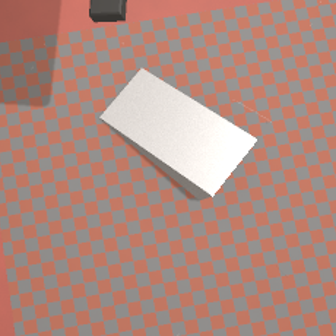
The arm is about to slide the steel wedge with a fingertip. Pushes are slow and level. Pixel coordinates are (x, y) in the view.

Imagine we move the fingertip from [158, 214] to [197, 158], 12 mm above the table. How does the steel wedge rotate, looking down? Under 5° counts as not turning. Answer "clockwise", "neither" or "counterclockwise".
counterclockwise
